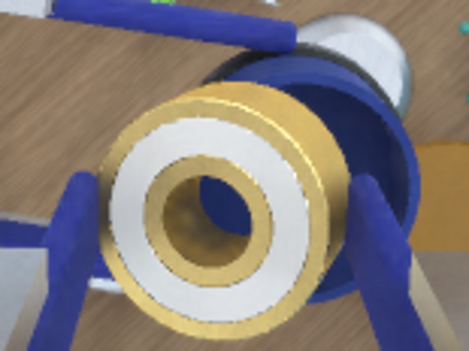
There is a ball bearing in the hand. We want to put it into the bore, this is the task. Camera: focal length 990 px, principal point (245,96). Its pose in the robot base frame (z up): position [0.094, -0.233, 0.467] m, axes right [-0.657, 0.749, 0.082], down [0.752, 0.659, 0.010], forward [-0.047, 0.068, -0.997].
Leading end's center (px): (239,193)
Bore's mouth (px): (300,191)
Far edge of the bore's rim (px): (320,292)
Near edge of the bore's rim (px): (279,86)
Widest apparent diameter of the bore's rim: 220 px
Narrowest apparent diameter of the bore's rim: 209 px
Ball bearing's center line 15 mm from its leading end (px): (210,218)
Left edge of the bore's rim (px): (192,213)
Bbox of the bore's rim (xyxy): [190, 83, 409, 294]
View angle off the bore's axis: 18°
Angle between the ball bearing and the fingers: 20°
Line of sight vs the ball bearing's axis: 23°
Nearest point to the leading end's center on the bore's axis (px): (304,203)
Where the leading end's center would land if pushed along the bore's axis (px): (238,181)
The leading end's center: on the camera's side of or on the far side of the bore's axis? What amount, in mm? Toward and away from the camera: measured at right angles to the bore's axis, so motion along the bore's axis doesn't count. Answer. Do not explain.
Camera's side, 4.1 mm
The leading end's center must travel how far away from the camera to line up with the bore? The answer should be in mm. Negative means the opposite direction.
+4.1
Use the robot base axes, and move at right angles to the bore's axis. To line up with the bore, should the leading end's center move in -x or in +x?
-x
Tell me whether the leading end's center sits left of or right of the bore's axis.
Left
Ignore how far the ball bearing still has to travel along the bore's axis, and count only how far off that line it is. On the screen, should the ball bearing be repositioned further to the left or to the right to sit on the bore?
It should be repositioned further to the right.
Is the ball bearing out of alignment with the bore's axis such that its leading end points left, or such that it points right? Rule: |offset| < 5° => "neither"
Right
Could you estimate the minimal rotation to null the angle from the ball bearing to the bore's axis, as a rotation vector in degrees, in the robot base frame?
[-15, -12, 4]
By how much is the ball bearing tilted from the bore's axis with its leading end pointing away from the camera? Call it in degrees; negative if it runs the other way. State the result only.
+6
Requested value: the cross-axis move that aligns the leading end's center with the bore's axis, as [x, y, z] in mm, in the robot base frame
[-5.9, 9.5, 0.1]
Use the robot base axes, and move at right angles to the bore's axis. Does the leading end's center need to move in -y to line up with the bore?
No
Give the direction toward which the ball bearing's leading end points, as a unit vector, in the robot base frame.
[-0.37, 0.18, -0.91]
